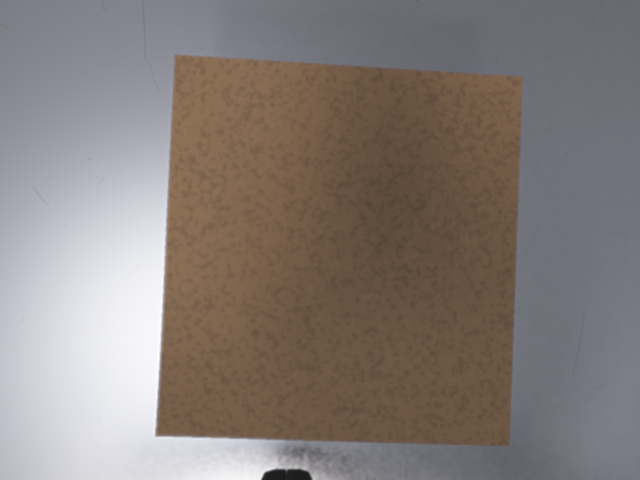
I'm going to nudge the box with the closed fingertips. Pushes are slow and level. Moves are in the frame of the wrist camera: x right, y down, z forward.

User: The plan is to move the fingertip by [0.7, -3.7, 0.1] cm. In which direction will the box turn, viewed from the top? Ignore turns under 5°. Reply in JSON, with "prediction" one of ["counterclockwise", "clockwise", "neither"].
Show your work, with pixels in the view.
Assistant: The push goes from [286, 476] to [314, 330].
In the view, it goes mostly up.
The center of mass is at [333, 252].
The push's line passes through the center of mass.
Pushing up, through the center of mass, slides it with almost no turn.
Answer: {"prediction": "neither"}

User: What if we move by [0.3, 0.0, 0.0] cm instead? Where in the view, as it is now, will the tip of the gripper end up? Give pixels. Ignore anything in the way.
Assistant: [298, 476]
